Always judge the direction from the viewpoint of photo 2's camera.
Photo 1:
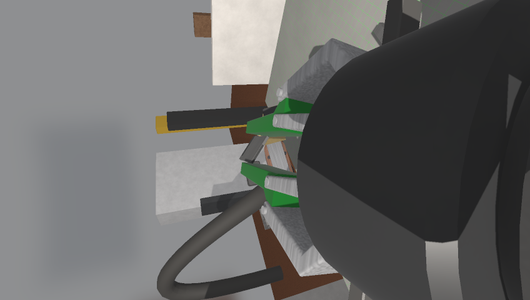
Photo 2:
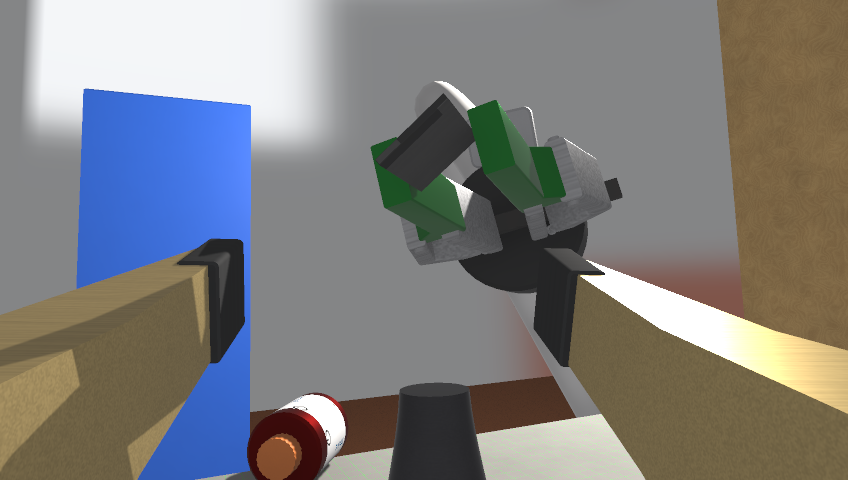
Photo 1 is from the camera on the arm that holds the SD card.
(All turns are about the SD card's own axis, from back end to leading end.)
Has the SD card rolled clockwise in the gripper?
no
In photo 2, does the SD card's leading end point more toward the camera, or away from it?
toward
